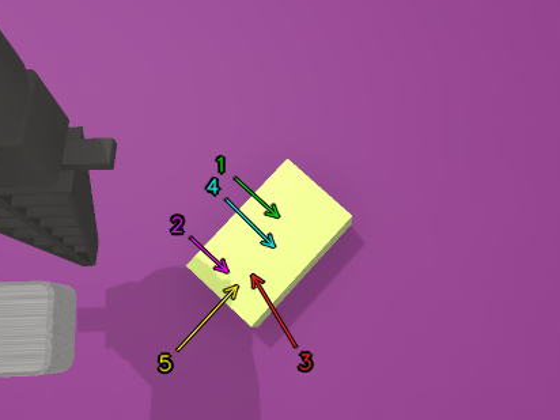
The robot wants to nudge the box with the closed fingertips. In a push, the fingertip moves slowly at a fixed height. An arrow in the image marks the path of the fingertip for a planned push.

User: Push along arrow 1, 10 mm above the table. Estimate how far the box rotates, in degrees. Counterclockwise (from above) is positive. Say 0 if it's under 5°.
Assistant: -21
